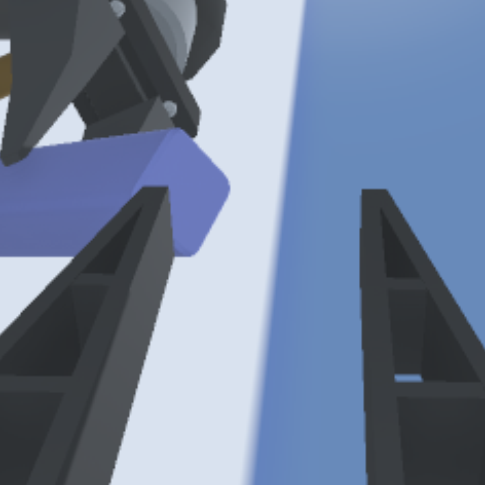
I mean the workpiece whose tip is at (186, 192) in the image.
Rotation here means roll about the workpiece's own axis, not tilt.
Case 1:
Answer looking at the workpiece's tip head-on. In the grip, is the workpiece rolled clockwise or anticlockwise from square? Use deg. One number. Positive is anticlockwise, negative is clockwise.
+17.7
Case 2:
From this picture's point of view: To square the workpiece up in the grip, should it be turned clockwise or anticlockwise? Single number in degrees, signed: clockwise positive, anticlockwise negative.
+17.7
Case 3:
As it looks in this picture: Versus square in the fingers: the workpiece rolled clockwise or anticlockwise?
anticlockwise
